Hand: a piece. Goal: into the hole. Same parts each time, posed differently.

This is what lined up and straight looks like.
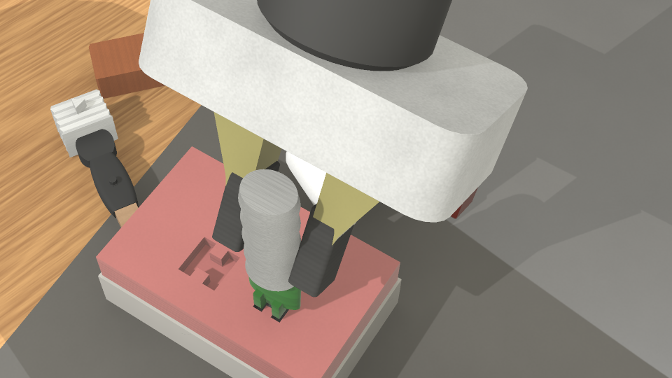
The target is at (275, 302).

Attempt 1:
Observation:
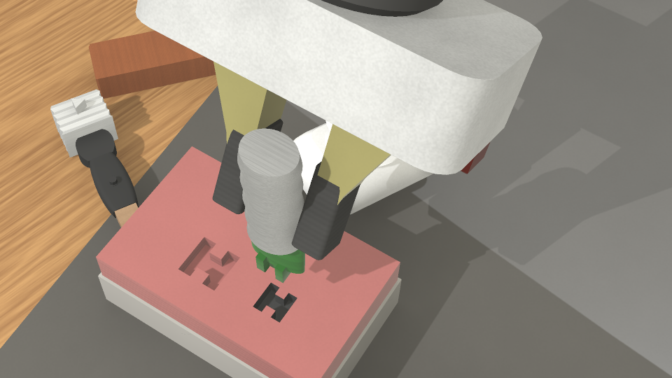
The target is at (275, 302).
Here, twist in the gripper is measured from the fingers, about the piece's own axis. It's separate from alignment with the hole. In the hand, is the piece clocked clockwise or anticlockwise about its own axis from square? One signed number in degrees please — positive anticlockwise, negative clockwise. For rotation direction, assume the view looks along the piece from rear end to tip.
0
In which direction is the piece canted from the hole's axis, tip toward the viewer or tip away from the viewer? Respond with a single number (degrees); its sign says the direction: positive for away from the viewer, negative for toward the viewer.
+2
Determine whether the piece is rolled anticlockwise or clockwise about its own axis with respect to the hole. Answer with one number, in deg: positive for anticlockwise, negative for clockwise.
0

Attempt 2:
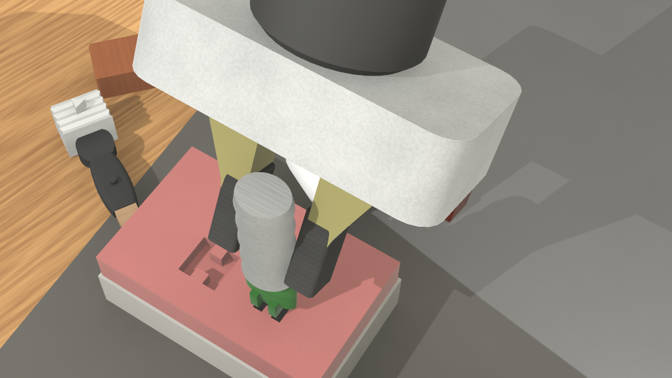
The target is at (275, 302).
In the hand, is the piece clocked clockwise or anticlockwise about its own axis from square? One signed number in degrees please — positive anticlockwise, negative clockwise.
0
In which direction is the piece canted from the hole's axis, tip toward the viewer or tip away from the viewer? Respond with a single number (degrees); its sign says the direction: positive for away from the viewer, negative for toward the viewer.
+1
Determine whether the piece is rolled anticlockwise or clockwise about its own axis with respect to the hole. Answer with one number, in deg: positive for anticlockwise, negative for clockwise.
0

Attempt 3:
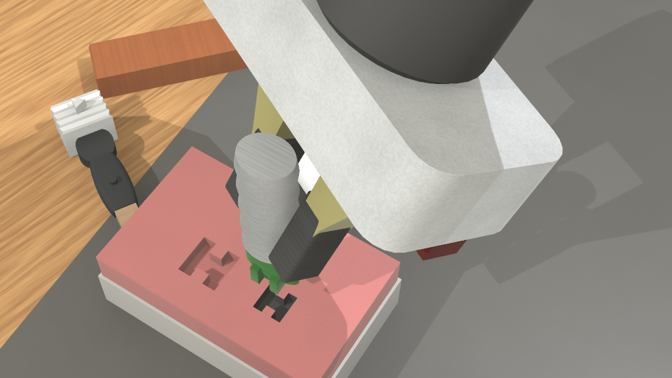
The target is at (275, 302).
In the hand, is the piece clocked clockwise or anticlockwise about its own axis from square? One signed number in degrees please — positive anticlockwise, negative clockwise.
+28
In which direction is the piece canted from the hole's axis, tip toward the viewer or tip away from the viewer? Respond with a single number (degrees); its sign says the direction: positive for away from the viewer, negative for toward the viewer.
0
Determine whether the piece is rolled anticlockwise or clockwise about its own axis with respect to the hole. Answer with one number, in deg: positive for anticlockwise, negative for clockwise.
0

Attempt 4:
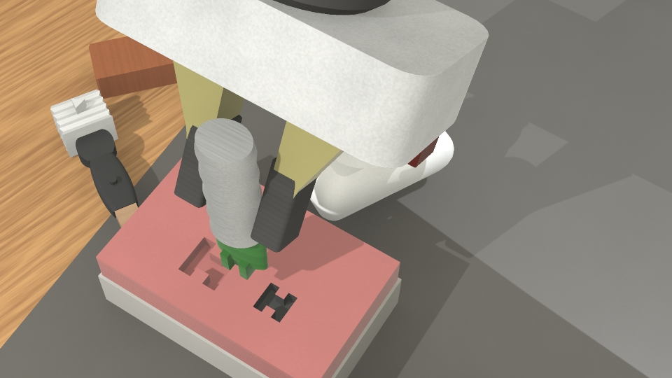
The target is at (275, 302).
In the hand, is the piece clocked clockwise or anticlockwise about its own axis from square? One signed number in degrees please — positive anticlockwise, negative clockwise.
0
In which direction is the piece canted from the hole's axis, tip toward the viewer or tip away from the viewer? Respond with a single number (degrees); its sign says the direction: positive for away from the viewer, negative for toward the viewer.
-1
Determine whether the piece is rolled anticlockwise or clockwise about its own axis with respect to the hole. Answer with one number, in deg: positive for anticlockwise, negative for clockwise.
0

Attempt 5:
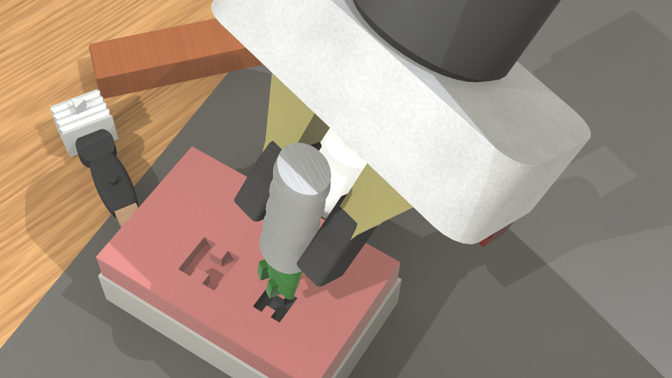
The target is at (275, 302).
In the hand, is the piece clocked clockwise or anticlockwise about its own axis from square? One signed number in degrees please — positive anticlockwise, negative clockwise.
-18
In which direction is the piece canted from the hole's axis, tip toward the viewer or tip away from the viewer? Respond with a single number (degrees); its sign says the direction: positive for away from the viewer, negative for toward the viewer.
+1
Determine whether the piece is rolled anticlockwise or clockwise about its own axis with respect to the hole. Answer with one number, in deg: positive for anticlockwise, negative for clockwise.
-32

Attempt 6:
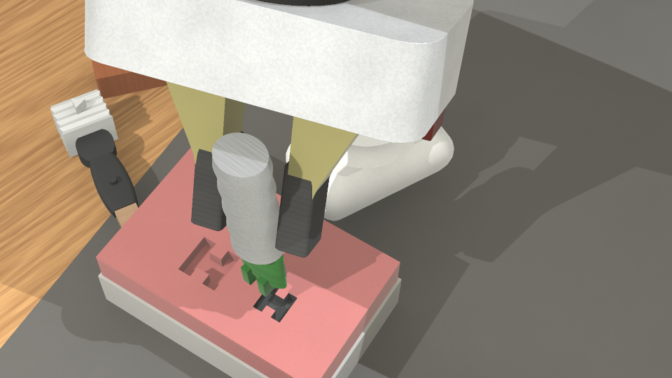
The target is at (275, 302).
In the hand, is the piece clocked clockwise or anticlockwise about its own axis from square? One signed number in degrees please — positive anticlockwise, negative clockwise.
-20
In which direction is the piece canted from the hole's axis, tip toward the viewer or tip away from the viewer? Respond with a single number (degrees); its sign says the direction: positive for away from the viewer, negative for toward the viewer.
-3
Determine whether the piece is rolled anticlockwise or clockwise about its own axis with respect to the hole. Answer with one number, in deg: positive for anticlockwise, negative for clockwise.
-9

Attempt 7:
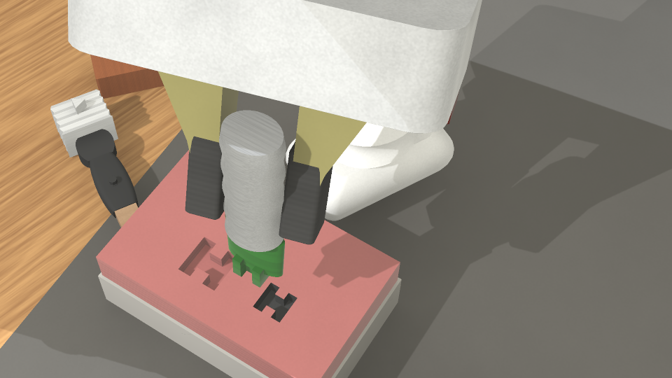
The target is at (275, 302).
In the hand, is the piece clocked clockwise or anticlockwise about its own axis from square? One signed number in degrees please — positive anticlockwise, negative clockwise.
-16
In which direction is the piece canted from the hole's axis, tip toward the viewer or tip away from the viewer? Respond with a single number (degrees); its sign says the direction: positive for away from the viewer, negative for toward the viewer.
-3
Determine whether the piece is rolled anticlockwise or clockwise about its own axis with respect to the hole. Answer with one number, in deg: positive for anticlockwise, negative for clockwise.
0
